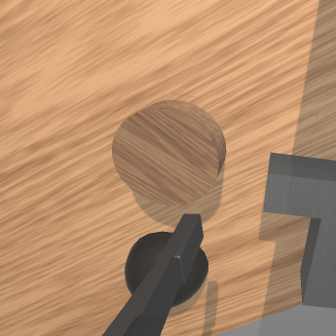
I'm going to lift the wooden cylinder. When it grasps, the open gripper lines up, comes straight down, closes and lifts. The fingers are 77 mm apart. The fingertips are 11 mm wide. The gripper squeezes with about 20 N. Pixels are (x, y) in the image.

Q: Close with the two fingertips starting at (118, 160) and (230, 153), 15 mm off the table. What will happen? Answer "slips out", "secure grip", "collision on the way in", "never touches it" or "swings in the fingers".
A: secure grip
